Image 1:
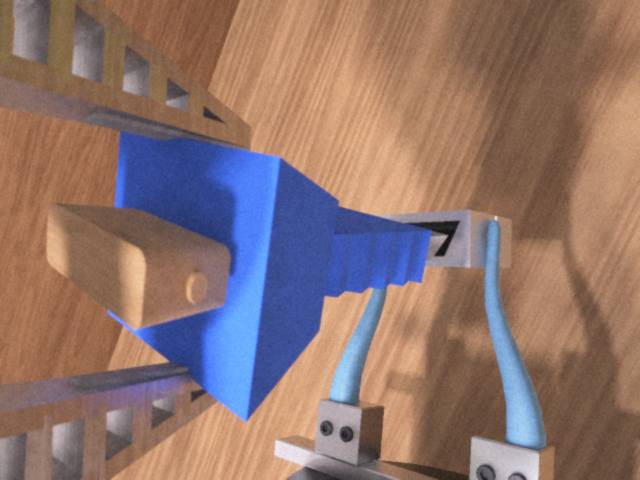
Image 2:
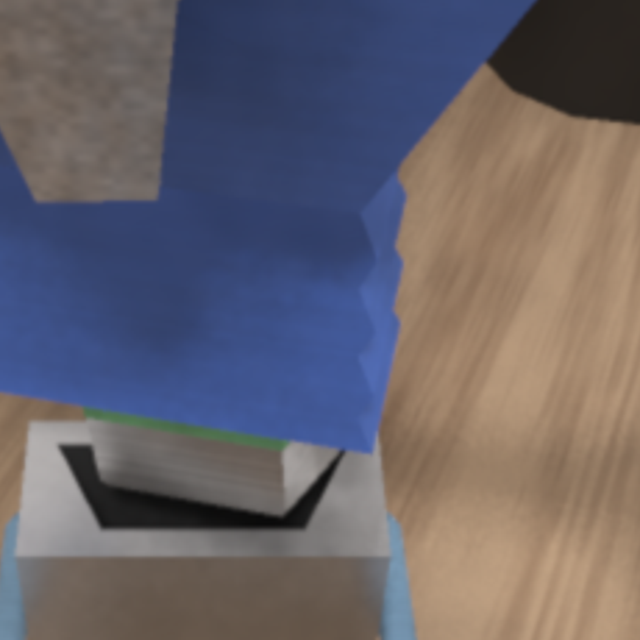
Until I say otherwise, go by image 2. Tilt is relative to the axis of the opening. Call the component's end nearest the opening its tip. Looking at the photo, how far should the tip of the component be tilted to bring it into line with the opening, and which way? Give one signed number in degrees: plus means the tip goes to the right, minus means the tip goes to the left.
-4.4°

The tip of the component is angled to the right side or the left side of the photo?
It is angled to the right side.

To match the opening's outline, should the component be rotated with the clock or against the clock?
against

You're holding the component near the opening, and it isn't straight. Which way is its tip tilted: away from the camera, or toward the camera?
away
